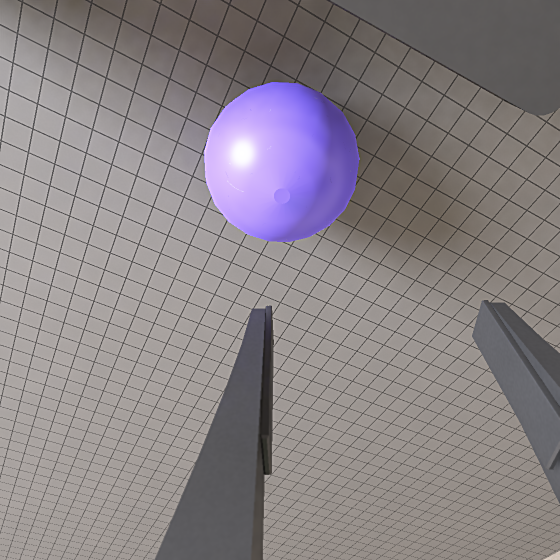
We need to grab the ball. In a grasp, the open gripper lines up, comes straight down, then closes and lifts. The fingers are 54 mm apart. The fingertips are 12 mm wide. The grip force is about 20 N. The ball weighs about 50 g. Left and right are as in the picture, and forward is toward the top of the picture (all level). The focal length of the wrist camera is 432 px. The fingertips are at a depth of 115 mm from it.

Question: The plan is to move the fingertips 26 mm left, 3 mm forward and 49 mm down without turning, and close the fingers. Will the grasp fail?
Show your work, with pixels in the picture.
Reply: Open fingertips: (202, 228) and (353, 224)
Their height above the table: 39 mm
Way in: clear.
The fingers overlap it by 12 mm from their tips.
They meet a corner or a slope.
That's too steep for friction to hold.
Answer: Yes
